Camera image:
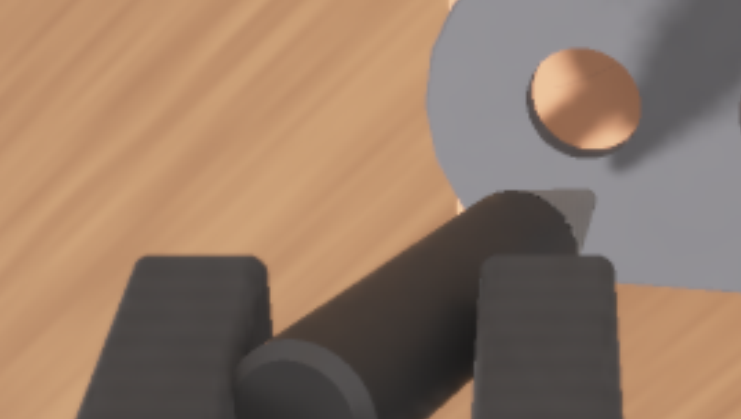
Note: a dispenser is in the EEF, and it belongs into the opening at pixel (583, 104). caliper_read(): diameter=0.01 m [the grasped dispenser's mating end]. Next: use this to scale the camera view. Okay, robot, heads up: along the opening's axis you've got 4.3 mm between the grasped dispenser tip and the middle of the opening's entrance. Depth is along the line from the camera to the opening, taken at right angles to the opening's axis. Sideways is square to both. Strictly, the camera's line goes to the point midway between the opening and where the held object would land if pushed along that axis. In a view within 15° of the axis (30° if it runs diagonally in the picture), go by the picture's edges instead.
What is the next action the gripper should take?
Swing the dispenser's back end 8.7° right and 3.5° farther from the camera, pivoting on its tip. Move the dispenser 5 mm left and 6 mm closer to the camera. Then slide it straight in.
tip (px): (586, 199)
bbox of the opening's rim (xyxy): [526, 48, 640, 158]
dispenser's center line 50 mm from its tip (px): (351, 381)
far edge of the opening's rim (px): (555, 149)
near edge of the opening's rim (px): (611, 57)
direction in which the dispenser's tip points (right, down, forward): [0.33, -0.22, 0.92]
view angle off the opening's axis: 22.8°
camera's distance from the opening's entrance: 16.9 cm
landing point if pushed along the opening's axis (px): (595, 182)
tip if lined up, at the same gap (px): (572, 119)
